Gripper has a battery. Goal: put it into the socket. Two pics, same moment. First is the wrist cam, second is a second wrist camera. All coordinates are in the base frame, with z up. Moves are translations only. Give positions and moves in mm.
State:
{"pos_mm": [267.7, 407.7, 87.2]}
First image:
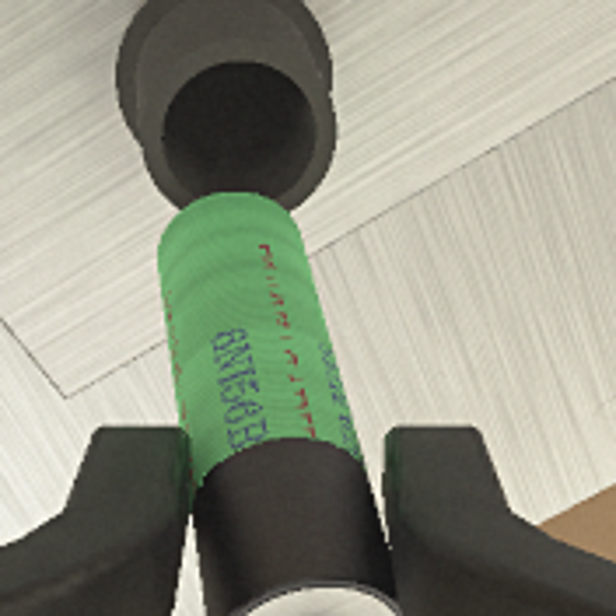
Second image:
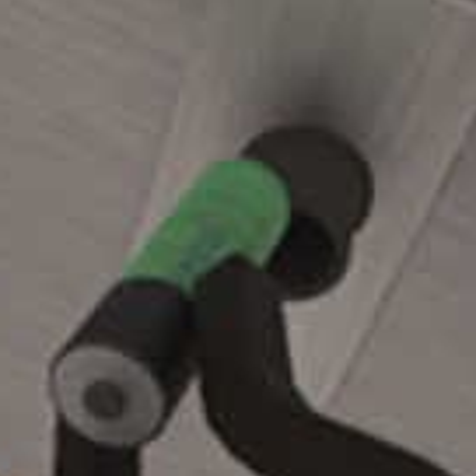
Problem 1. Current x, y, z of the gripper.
[267.7, 407.7, 87.2]
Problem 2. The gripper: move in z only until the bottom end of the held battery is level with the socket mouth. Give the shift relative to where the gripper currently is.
[0.0, 0.0, -2.4]
